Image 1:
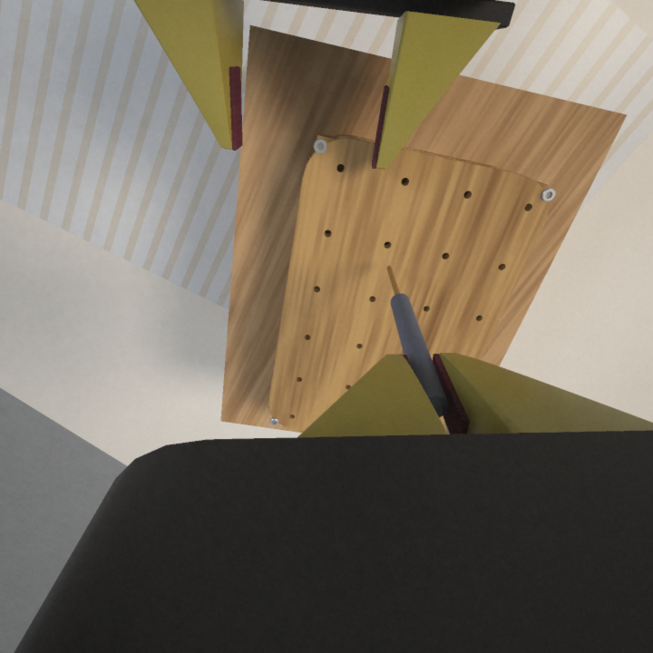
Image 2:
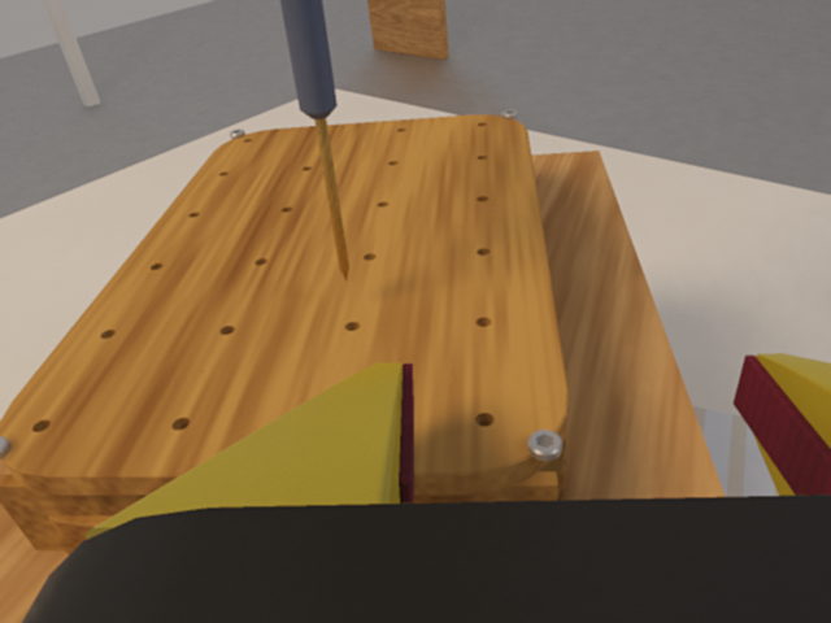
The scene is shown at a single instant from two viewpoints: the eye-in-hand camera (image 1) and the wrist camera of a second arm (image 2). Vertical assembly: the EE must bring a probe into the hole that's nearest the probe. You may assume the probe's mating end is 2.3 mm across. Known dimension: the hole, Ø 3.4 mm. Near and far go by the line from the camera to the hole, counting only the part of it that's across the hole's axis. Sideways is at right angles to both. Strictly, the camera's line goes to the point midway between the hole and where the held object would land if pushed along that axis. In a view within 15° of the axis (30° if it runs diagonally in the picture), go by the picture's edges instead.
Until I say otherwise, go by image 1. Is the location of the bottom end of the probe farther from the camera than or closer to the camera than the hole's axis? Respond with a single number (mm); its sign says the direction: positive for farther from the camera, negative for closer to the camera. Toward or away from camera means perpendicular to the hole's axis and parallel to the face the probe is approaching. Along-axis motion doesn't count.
7
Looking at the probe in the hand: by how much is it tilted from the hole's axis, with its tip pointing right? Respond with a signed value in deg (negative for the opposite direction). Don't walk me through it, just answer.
1.5
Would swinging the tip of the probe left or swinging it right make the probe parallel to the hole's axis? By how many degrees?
1.5° left
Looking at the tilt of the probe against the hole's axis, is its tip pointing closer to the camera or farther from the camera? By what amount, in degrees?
0.7° farther
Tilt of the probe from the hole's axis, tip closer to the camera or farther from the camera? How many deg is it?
0.7° farther
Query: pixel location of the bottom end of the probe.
[388, 265]
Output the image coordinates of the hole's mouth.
[387, 245]
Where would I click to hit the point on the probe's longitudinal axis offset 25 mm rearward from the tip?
[395, 287]
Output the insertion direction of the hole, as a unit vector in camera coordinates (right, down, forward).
[0.00, -0.49, 0.87]
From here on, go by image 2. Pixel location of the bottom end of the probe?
[346, 280]
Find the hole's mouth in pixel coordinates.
[352, 326]
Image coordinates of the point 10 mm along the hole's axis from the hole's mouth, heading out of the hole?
[345, 288]
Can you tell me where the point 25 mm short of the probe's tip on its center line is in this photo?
[329, 176]
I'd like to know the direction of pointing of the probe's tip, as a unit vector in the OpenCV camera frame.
[0.07, 0.81, 0.59]
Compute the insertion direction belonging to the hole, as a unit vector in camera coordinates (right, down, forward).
[0.10, 0.80, 0.59]
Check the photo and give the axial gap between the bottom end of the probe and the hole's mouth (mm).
7
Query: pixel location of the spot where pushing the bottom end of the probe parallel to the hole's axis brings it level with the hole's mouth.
[351, 306]
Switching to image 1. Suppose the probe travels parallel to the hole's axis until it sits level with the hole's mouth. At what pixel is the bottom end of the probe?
[386, 260]
